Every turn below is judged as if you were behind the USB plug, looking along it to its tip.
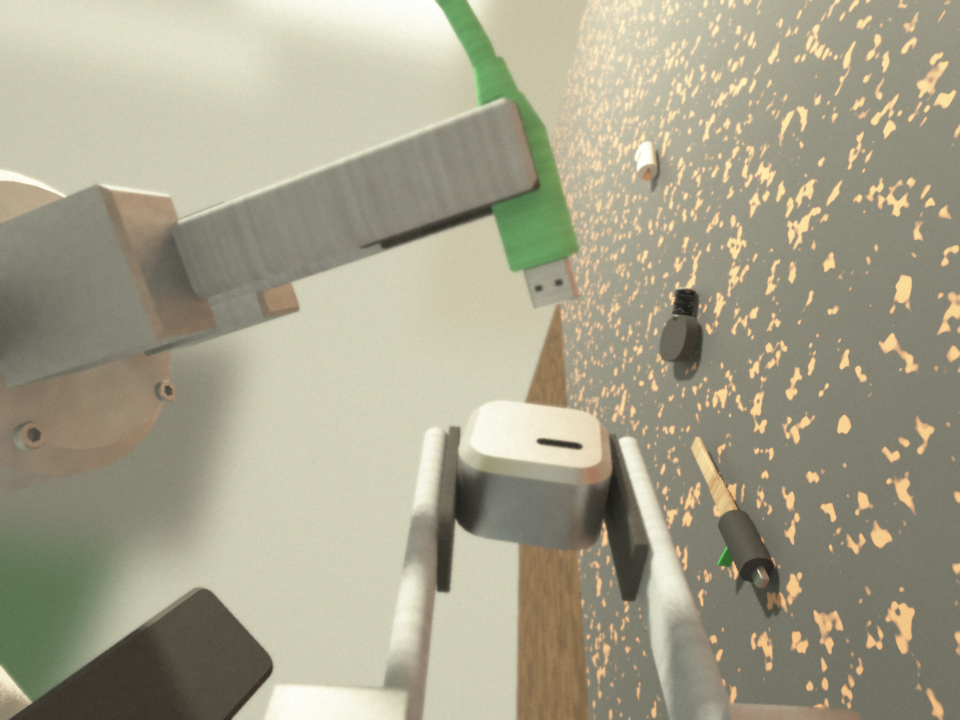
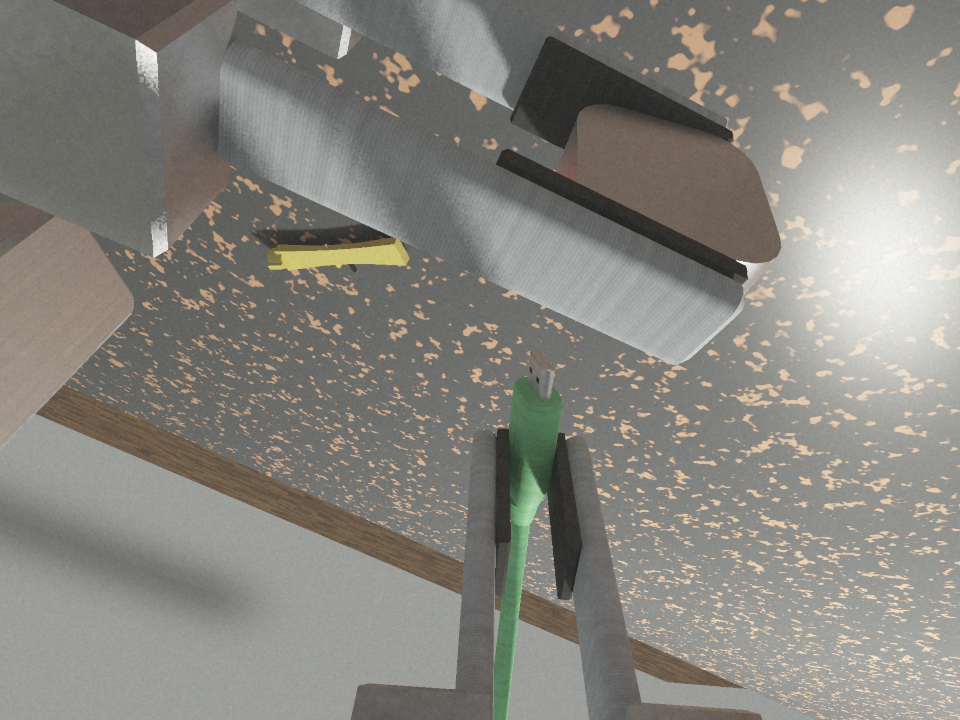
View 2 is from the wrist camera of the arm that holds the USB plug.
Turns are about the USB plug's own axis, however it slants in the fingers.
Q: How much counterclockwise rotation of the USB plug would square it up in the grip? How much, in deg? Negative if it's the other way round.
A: 18
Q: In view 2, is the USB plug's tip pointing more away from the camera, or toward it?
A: Toward
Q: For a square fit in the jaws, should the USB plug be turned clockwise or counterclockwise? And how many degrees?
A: 18 degrees counterclockwise
